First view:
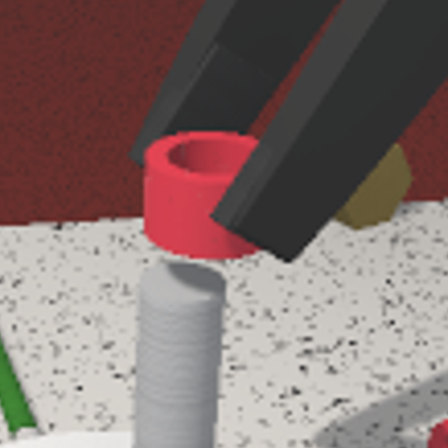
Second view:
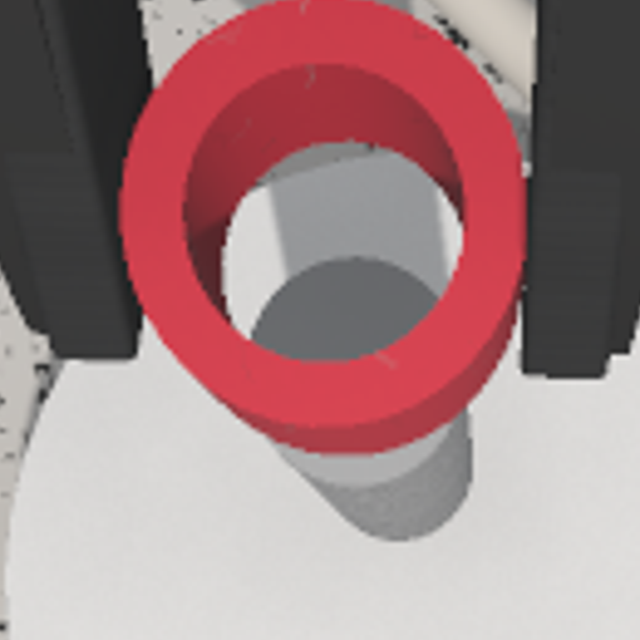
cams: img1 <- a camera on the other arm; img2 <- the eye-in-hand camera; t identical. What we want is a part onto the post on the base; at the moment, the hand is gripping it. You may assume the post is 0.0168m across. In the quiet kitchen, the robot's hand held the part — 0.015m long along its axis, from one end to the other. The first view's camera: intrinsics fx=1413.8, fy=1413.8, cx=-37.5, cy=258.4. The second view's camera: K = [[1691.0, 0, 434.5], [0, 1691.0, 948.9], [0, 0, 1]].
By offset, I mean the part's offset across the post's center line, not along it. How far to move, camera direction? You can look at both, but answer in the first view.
3 mm toward the camera.
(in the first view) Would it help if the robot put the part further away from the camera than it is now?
No
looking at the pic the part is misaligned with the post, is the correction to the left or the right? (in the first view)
to the left
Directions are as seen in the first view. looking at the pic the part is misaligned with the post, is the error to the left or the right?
to the right
